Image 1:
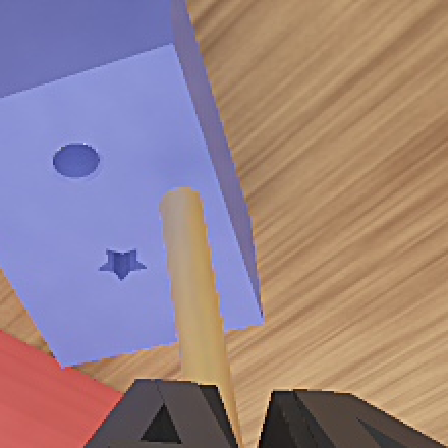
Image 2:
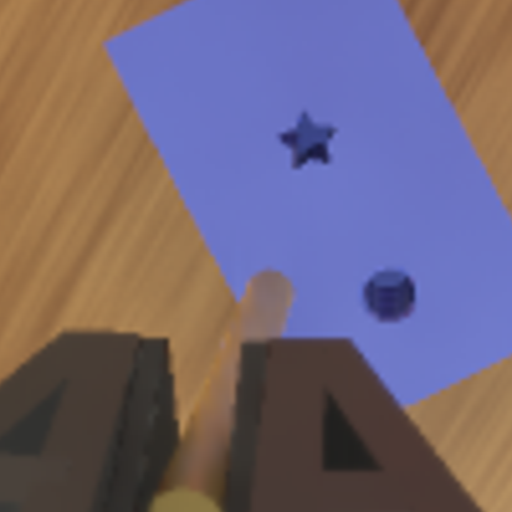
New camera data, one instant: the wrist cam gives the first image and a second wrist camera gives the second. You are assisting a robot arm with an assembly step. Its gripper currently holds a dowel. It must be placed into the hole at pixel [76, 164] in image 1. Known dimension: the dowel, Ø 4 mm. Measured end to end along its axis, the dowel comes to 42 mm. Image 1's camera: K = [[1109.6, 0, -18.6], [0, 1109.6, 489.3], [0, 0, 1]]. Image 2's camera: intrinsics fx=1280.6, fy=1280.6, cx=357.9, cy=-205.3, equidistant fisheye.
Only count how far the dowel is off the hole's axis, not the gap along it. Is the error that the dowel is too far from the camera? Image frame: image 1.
Yes
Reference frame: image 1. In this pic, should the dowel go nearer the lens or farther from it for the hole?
Nearer
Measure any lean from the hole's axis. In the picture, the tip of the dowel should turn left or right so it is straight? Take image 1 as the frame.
right
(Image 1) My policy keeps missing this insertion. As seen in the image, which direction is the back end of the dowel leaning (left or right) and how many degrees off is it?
Right, 2.6 degrees
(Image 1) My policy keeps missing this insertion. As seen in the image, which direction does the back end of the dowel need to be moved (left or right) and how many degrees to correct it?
Left, 2.6 degrees
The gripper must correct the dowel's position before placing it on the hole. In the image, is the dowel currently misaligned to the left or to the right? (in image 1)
To the right
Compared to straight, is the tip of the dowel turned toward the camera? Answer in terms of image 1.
No
